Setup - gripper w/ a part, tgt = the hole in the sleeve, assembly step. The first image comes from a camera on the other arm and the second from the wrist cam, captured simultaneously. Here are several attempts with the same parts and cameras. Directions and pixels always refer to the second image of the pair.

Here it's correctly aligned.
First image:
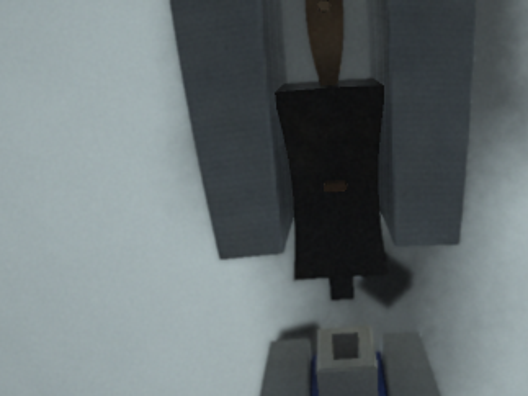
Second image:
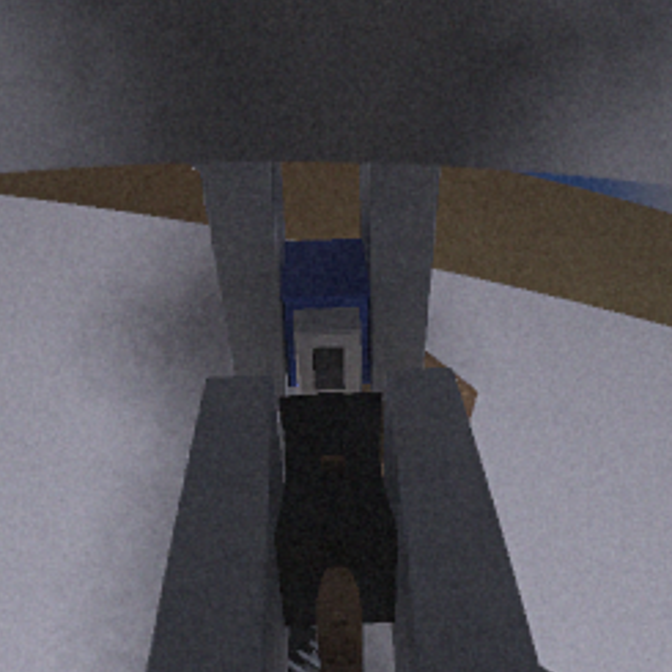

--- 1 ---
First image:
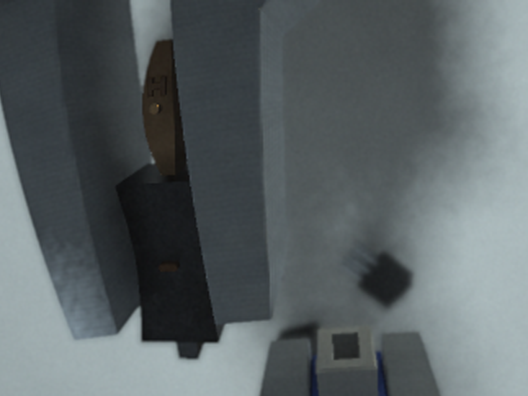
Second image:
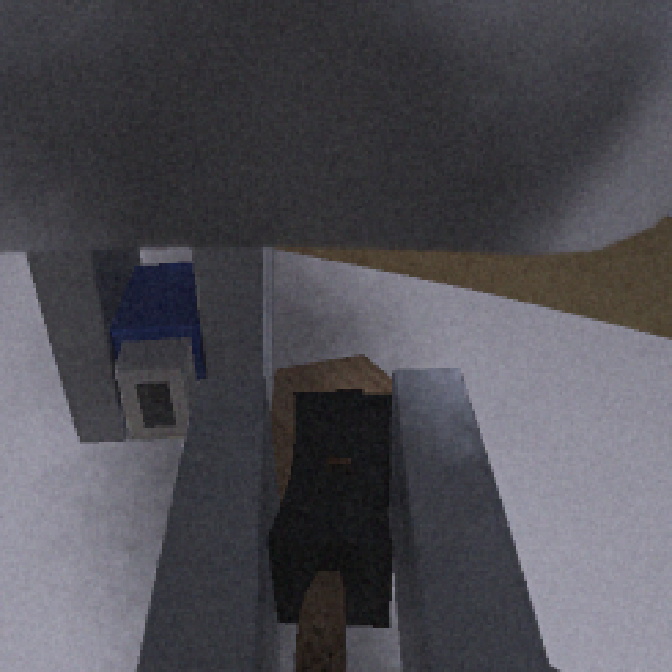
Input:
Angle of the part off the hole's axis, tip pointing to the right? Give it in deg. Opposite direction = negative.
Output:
6
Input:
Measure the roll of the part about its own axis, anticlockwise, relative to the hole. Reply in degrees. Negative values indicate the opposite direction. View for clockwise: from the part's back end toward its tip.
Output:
0
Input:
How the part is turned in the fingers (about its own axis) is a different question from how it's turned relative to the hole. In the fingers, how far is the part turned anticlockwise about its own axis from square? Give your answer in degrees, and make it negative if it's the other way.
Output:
0
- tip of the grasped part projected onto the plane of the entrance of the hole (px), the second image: (350, 405)
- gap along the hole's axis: 0.4 mm

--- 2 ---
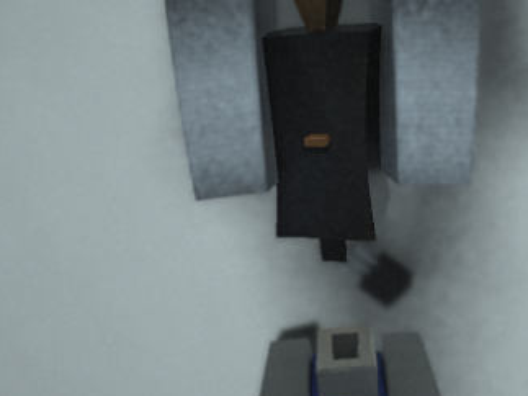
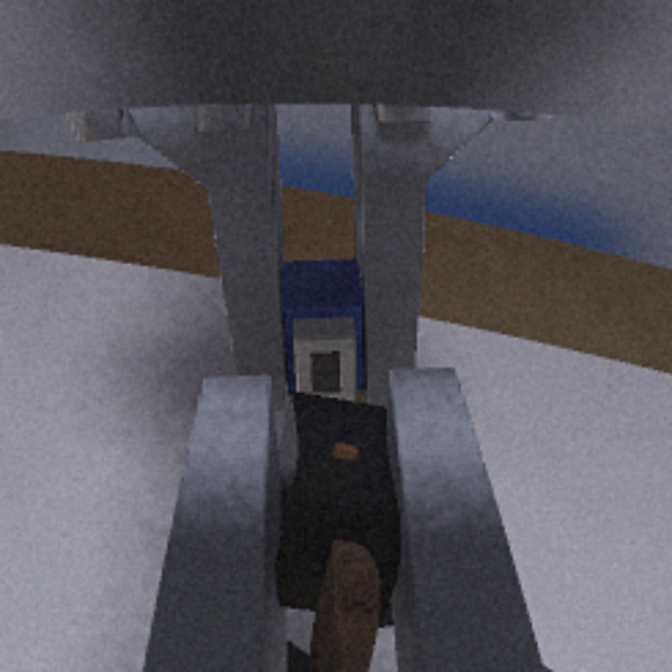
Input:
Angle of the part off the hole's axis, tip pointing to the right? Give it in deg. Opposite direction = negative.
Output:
-1
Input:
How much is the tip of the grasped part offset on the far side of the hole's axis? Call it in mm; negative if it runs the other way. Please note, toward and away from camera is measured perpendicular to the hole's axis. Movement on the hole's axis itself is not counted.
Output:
-1.5
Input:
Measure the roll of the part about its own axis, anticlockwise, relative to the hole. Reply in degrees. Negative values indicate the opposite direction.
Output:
-14
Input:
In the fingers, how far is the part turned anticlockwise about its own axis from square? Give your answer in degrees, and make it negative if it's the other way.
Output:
-14
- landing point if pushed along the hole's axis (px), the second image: (325, 363)
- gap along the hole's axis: 15.1 mm

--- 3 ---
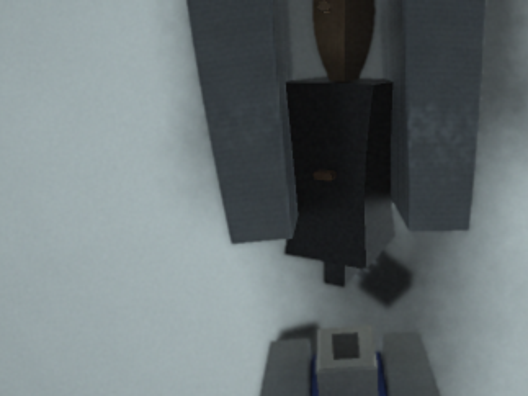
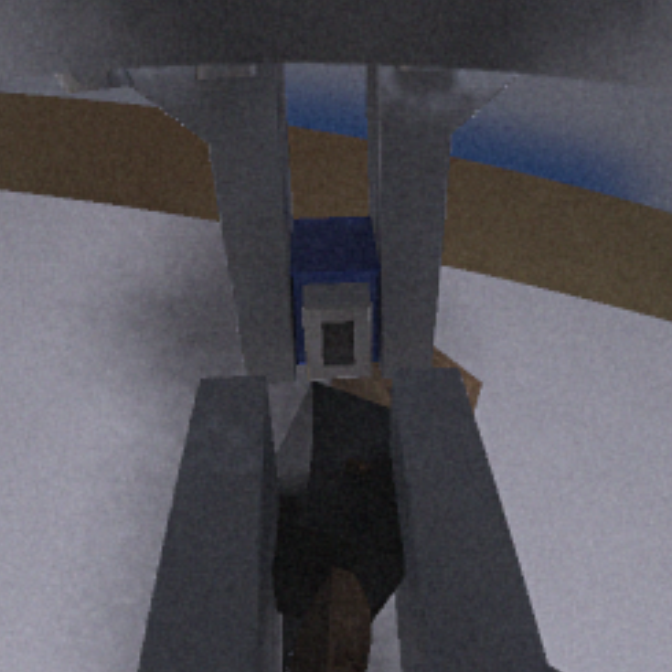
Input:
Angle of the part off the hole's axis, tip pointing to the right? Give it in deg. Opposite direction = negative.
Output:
4
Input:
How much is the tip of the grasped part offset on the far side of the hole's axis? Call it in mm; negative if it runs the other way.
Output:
3.3
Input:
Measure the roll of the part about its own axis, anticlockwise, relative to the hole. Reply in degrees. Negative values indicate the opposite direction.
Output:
-24
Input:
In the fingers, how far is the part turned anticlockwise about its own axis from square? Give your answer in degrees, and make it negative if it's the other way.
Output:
-24
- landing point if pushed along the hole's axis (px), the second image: (338, 367)
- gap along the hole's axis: 8.9 mm

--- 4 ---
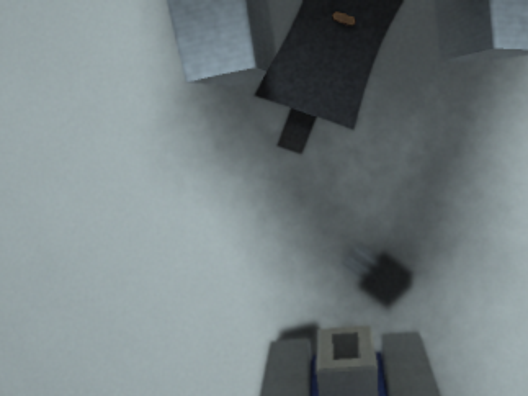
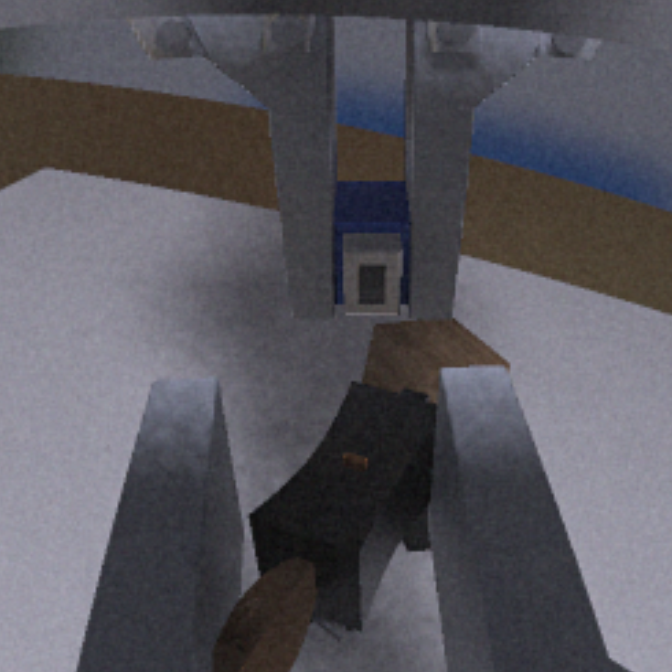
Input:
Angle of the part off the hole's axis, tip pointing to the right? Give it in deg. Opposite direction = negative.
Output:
25
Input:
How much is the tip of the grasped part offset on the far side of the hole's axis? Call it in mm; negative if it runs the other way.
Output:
1.8
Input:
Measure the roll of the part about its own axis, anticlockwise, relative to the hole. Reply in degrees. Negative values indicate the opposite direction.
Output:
1
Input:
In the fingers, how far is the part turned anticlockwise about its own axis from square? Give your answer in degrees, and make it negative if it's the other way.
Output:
1
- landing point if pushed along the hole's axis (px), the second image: (406, 293)
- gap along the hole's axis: 27.7 mm

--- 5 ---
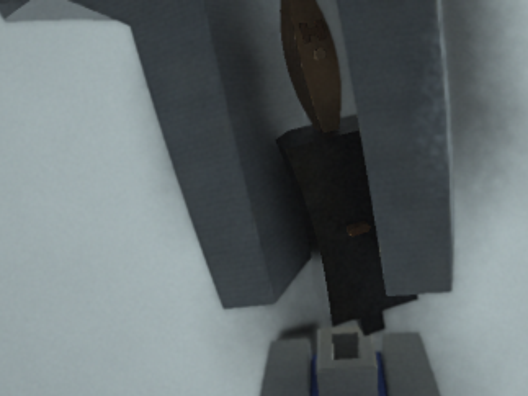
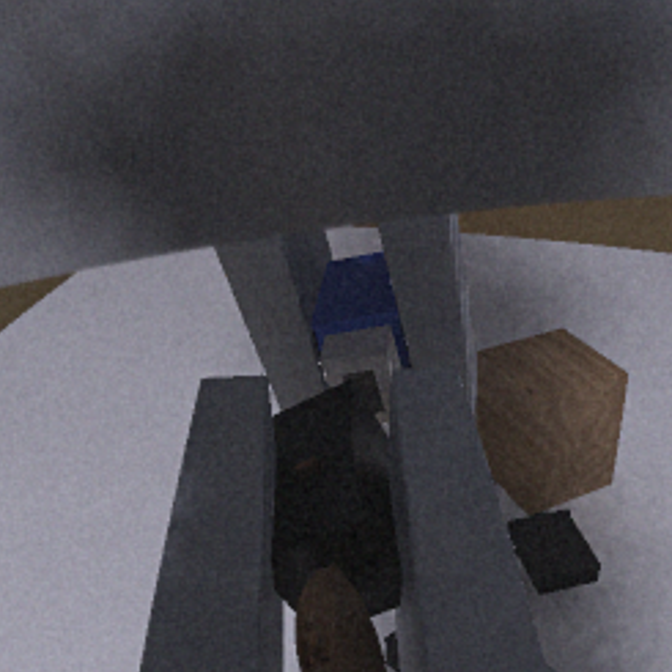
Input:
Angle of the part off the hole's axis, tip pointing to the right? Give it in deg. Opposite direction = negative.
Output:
-8
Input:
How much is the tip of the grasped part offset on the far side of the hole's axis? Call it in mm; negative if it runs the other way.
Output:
0.4
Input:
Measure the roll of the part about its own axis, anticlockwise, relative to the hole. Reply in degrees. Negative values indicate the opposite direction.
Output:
13
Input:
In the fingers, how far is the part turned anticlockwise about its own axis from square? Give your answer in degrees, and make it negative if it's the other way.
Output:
26
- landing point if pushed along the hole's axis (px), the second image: (334, 391)
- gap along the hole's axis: 4.1 mm
